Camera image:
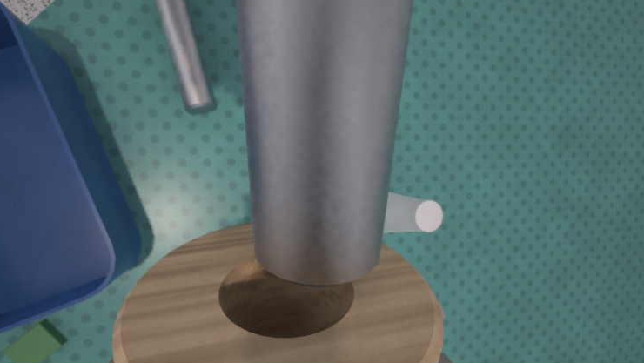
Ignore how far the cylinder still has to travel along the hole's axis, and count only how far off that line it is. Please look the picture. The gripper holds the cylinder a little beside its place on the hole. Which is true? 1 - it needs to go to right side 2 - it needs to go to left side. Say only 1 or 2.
2
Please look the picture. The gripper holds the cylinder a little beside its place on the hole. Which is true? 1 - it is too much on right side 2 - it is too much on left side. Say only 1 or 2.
1
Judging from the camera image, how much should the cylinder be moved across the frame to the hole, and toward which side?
5.8 mm toward the left
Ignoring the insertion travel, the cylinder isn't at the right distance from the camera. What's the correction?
Bring it closer to the camera.
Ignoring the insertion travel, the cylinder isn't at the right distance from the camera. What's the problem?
It's too far from the camera.
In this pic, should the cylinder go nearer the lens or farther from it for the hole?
Nearer
